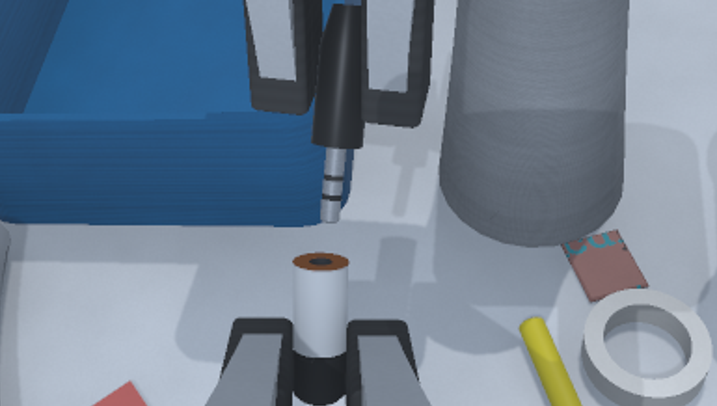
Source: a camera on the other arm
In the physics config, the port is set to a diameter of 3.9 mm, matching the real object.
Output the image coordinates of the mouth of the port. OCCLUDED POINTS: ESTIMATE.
[321, 261]

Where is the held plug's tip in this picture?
[329, 222]

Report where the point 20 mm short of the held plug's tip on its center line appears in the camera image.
[339, 111]

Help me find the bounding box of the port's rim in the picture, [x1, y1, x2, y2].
[309, 258, 332, 265]

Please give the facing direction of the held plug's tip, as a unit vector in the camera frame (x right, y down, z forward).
[-0.09, 0.99, 0.10]

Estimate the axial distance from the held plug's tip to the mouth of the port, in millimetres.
3.2

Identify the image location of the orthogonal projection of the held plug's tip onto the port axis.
[321, 243]

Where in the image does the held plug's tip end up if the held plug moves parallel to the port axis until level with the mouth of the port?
[329, 239]

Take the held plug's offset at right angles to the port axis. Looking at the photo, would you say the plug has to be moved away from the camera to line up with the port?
No

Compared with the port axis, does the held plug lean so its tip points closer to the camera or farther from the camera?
closer

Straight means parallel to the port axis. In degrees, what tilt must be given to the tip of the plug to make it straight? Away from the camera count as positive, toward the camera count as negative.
+4.1°

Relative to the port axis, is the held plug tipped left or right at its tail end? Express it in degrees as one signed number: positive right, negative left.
4.5

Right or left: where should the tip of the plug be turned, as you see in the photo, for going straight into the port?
right
